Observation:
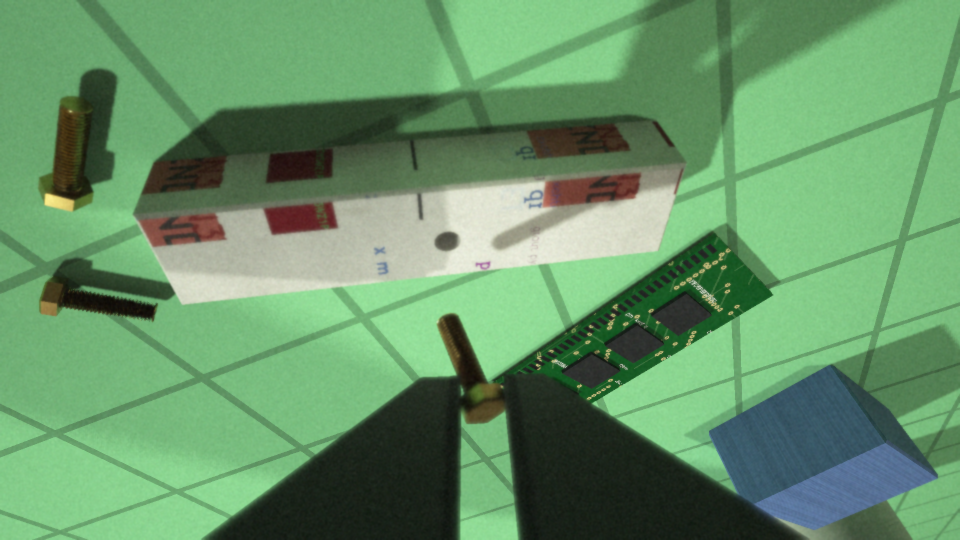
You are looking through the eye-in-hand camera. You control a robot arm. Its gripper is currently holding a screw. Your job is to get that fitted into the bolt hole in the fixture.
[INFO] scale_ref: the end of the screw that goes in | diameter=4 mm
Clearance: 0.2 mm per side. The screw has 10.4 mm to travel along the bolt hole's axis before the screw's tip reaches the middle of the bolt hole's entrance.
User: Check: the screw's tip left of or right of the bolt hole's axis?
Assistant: left
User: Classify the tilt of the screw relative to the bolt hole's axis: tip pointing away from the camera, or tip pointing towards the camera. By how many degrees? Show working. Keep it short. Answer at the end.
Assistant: If it were straight, the screw would be seen about 51° from end-on
It's seen about 53° from end-on
Its rear end leans 53 - 51 = 2° away from the camera, so its tip points towards the camera
Final answer: 2° towards
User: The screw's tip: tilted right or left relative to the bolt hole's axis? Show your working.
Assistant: Tip at (447, 320)
10 mm back along its center line: (468, 368)
If it were straight, that would be at (455, 371)
The difference has a component of 12.4 px right
At about 6.56 px/mm, that's 12.4 / 6.56 = 1.9 mm
Its rear end leans asin(1.9 / 10) = 11° that way, so its tip points left
Final answer: left
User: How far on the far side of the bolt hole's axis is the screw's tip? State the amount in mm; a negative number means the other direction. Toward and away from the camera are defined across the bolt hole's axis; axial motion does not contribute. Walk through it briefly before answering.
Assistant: Tip at (447, 320), bolt hole at (447, 241)
Gap along the axis ≈ 10.4 mm
Pushed straight in, it lands at (440, 275)
Its miss has a component of 32.1 px away from the camera
Scale that way ≈ 4.12 px/mm
Offset = 32.1 / 4.12 = 7.8 mm
Final answer: 7.8
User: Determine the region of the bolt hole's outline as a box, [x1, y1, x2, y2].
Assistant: [434, 231, 460, 251]
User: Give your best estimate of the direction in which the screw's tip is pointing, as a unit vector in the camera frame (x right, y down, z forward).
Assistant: [-0.35, -0.67, 0.65]
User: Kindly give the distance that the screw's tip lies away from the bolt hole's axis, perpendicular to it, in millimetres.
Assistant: 8.1
